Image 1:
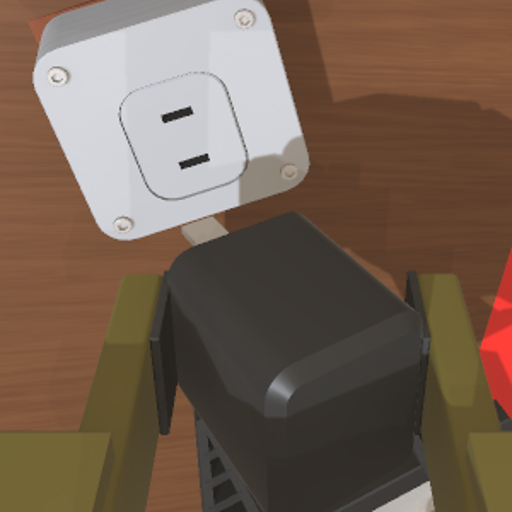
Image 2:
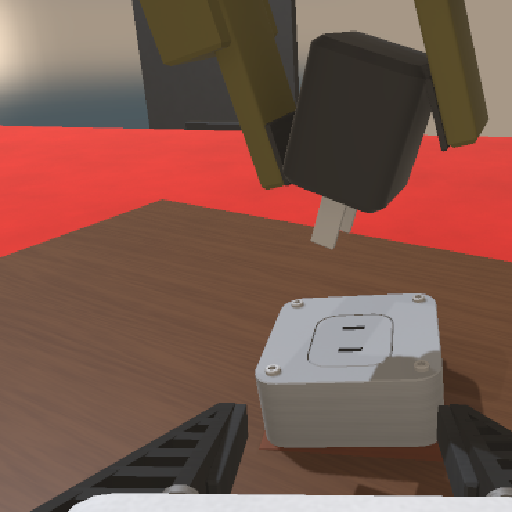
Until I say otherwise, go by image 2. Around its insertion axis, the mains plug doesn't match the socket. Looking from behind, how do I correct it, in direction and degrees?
Counter-clockwise by 14°
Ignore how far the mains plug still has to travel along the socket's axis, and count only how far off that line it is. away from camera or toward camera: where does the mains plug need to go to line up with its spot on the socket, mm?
away from camera, 4.8 mm
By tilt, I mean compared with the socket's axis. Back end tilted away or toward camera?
toward
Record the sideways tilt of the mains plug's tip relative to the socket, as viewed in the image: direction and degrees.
Left, 20°
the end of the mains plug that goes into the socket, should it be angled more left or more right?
right
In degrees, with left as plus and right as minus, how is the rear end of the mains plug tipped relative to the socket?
-20°
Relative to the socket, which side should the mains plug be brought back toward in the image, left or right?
Right
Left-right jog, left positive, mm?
-2.6 mm
